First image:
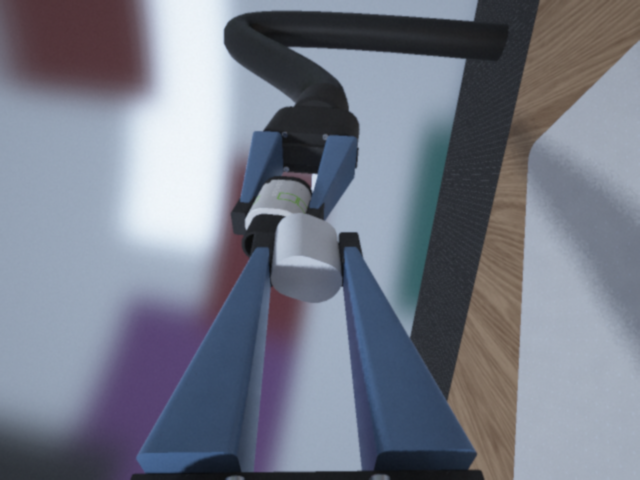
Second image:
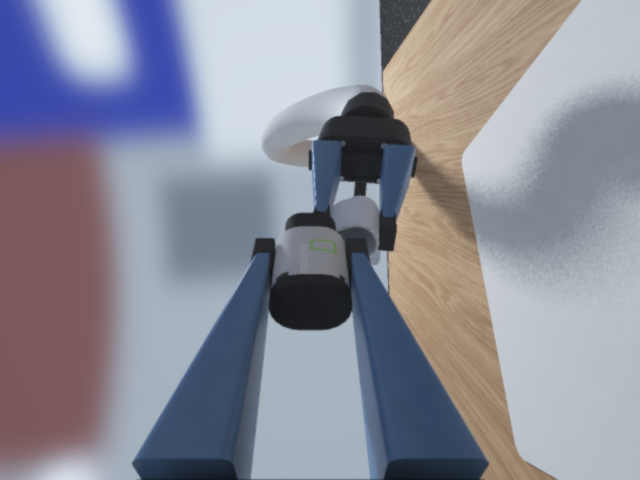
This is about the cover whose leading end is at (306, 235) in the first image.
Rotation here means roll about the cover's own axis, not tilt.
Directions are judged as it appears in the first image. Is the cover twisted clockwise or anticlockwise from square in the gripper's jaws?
clockwise
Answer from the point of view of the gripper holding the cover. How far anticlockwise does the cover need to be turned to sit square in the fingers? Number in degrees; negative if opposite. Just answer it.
25
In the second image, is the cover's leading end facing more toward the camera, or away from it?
toward
